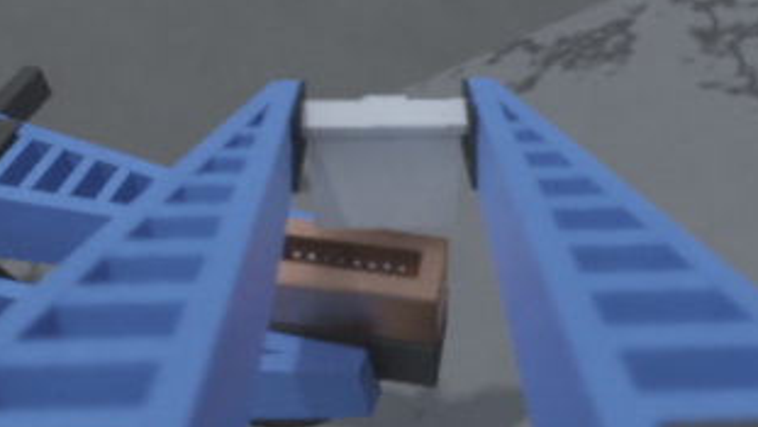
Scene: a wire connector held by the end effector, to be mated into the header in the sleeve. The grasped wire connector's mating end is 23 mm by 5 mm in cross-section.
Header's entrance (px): [348, 255]
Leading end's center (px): [384, 216]
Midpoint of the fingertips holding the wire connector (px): [383, 114]
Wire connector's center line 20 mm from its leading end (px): [384, 129]
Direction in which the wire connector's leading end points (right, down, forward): [-0.02, 0.82, 0.58]
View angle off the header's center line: 40°
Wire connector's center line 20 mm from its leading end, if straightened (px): [382, 126]
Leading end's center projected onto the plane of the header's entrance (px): [384, 228]
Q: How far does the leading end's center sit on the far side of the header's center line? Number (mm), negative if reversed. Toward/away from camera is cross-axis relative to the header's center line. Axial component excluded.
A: 5.2
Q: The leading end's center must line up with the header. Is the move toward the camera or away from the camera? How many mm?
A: Toward, 5.2 mm
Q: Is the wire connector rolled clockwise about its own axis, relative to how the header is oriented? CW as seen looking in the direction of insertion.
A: No
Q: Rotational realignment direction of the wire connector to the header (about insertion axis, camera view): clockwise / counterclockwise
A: clockwise
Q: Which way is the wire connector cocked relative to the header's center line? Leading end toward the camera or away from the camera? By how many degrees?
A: Away, 2°
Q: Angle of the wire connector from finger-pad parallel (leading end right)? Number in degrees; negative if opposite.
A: 0
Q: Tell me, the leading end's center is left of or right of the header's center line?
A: Right
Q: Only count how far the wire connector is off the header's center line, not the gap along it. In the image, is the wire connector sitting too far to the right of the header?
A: Yes
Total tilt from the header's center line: 2°
